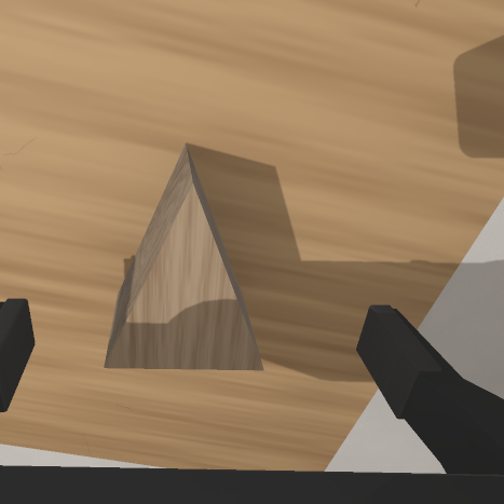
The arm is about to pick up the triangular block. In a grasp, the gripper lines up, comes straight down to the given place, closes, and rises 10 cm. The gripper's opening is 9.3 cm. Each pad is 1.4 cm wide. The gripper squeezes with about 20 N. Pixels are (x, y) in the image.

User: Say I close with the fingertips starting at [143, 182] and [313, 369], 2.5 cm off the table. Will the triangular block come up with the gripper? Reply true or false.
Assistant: true
